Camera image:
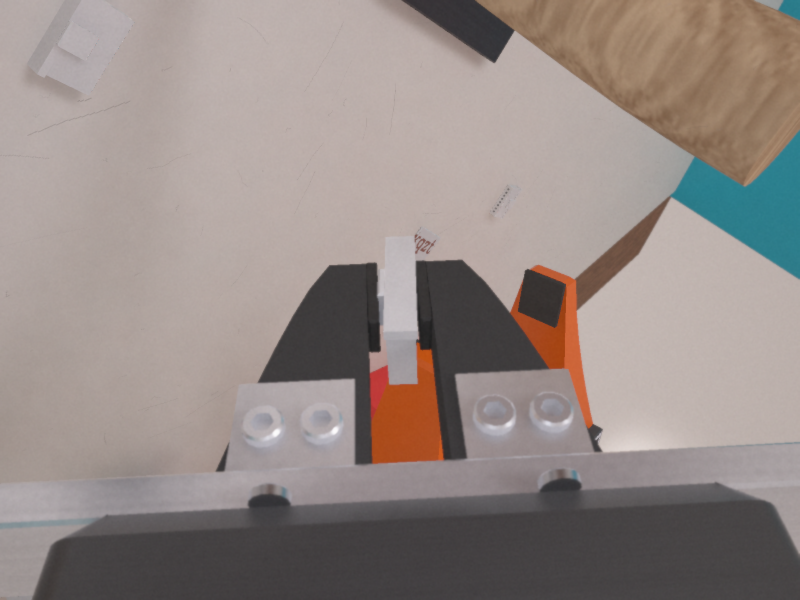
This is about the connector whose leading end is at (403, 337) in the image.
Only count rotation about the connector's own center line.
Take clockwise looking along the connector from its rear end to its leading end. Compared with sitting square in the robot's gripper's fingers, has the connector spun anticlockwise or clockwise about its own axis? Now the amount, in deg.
3° clockwise
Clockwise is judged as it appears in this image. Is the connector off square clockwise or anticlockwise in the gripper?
Clockwise
